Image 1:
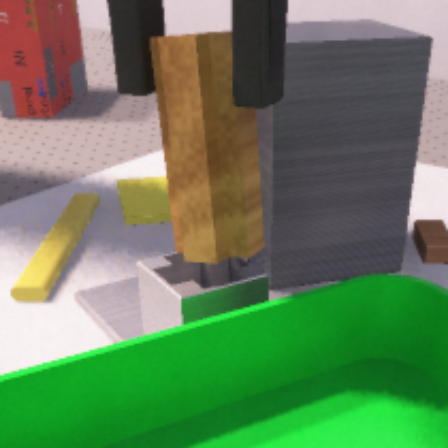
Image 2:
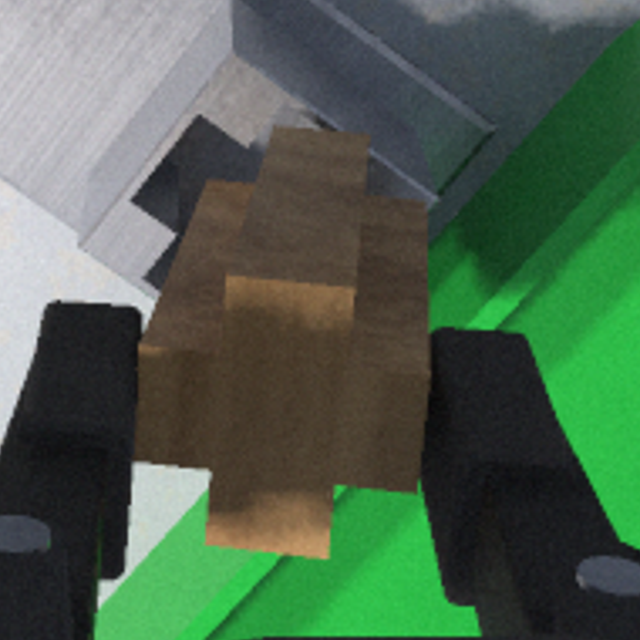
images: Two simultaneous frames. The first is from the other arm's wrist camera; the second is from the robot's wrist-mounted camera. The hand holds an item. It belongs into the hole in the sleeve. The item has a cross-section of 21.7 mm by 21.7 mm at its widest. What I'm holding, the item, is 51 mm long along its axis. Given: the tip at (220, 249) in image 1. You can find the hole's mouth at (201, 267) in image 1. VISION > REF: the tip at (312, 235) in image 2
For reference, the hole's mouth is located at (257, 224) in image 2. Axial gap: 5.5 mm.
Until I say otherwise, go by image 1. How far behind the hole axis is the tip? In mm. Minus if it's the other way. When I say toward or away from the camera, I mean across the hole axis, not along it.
-1.4
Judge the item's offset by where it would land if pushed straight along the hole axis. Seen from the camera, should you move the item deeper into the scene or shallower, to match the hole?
Deeper
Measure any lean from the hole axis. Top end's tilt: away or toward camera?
away
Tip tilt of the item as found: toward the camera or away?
As found, the tip is tilted 7° toward the camera.
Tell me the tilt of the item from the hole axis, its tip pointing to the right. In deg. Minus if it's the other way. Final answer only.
+4
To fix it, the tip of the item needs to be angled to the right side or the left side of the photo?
It needs to be angled to the left side.
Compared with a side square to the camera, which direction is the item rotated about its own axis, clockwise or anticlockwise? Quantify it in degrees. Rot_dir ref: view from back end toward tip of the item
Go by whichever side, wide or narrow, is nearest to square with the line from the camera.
clockwise, 29°
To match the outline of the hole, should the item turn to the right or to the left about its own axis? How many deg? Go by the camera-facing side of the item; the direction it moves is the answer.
left, 33°
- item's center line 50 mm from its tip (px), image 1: (200, 39)
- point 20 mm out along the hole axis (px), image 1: (198, 195)
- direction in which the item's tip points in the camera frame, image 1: [0.07, 0.88, 0.48]
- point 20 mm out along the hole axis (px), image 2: (263, 297)
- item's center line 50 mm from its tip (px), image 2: (279, 413)
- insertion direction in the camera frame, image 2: [0.03, -0.34, 0.94]
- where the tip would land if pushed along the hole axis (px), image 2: (309, 217)
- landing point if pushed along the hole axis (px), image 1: (220, 269)
